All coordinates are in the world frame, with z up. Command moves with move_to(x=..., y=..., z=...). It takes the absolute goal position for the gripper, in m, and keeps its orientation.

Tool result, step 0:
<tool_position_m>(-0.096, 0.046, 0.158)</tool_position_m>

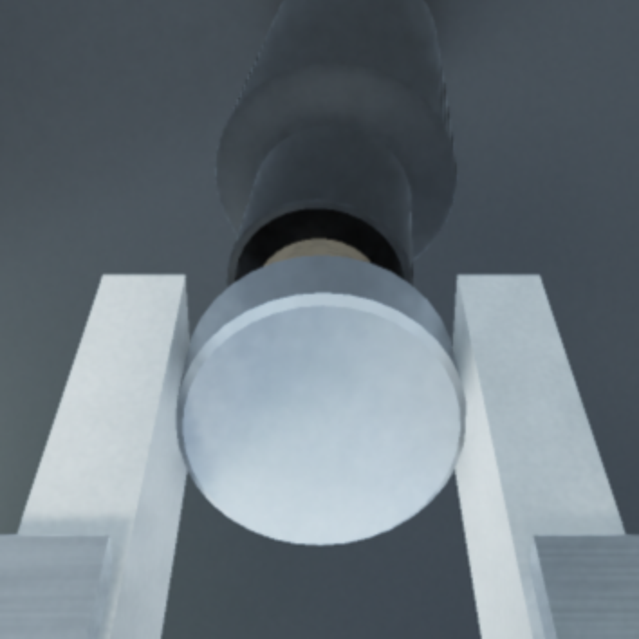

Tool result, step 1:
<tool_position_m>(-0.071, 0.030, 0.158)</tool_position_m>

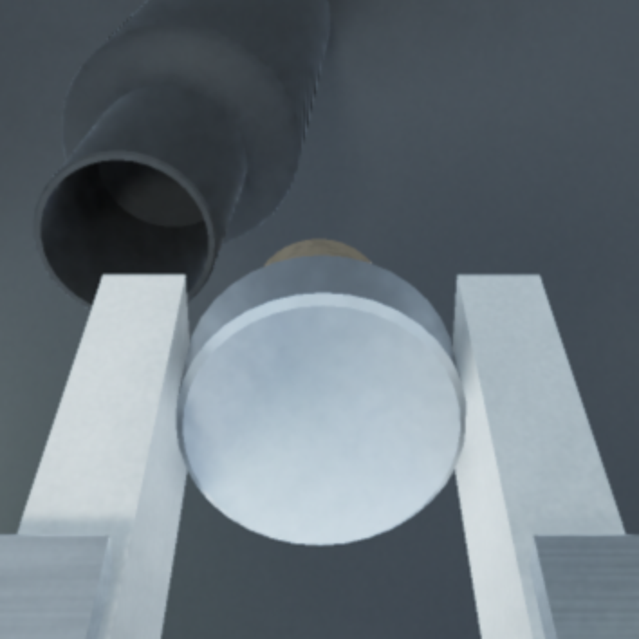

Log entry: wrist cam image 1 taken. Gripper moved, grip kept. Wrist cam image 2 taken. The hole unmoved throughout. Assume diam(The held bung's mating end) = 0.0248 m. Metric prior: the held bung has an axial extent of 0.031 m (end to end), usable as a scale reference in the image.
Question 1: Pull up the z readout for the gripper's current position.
0.158 m
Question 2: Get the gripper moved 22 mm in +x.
move_to(x=-0.049, y=0.030, z=0.158)
